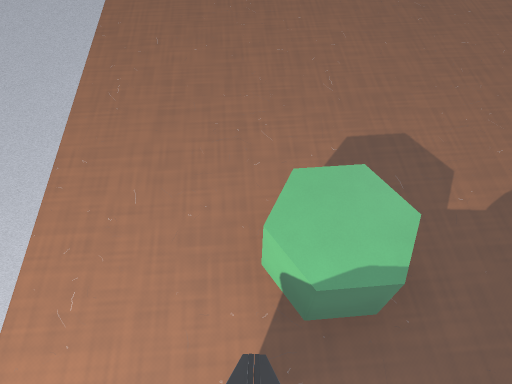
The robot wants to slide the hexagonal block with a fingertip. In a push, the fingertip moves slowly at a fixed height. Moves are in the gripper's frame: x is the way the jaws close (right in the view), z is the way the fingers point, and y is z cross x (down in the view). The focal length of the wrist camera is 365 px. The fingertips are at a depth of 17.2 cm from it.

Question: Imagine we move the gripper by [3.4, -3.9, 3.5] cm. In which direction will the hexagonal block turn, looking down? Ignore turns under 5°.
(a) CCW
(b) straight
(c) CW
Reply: b

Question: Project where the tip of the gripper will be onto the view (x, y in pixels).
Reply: [318, 267]

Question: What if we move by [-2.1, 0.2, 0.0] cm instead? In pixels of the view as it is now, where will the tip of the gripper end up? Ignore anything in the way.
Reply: [208, 371]
